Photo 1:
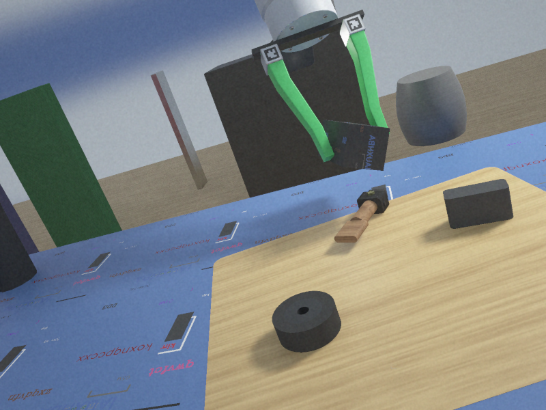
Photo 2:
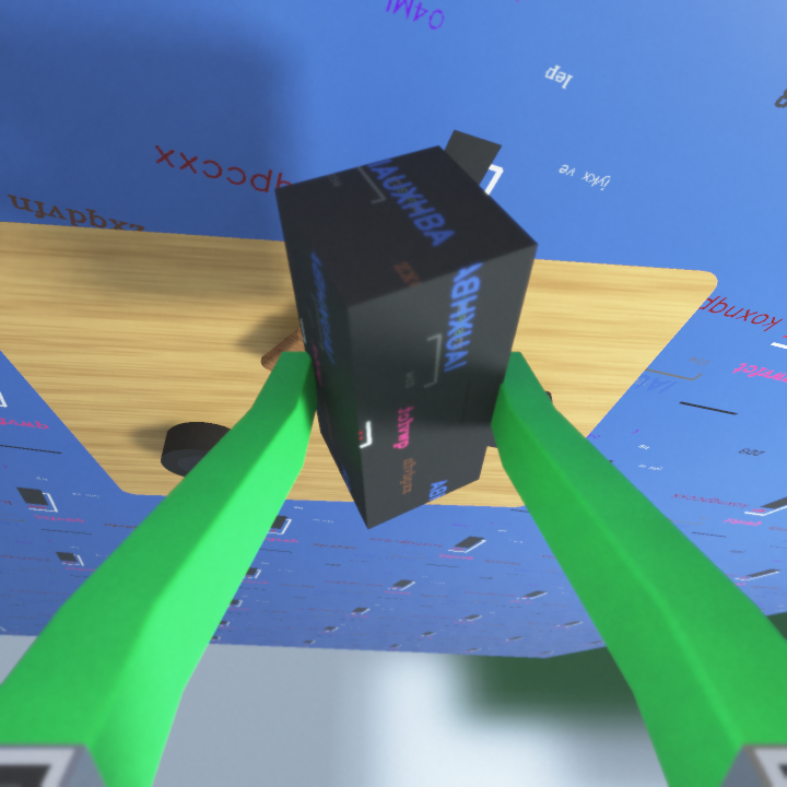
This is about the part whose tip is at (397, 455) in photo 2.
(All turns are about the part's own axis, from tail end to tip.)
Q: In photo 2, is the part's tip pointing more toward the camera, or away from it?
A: away

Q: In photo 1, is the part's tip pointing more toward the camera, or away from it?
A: toward

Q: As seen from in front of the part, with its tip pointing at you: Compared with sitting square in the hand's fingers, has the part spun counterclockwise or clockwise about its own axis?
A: clockwise
